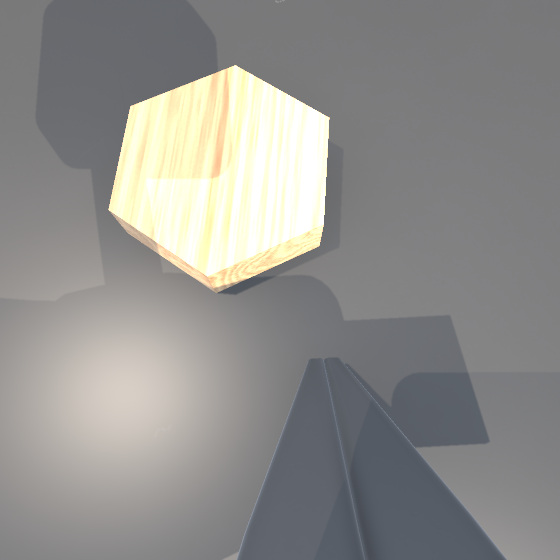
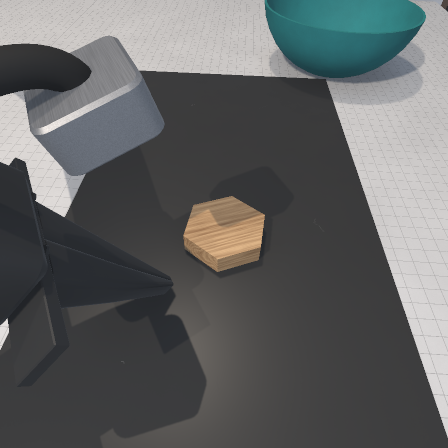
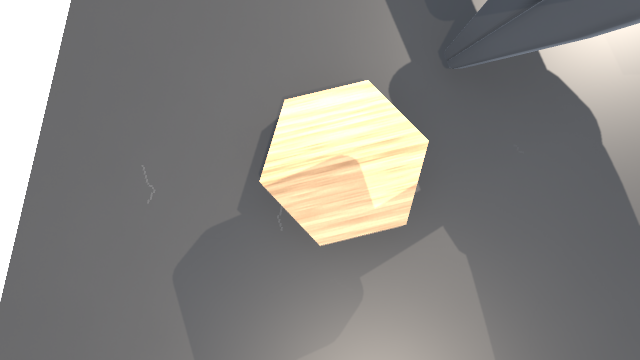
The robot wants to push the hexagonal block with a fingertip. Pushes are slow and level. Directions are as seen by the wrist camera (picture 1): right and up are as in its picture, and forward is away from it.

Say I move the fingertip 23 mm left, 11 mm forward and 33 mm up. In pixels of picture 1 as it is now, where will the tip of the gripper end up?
(233, 239)

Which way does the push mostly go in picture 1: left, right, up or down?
up

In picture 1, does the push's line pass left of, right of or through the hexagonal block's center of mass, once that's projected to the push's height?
Left of it

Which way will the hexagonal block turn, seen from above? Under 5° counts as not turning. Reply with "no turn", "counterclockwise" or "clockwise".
clockwise

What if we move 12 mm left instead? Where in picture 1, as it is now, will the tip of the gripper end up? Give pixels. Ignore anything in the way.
(274, 371)

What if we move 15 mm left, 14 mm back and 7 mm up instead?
(260, 352)

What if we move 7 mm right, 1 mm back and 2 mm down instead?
(353, 381)
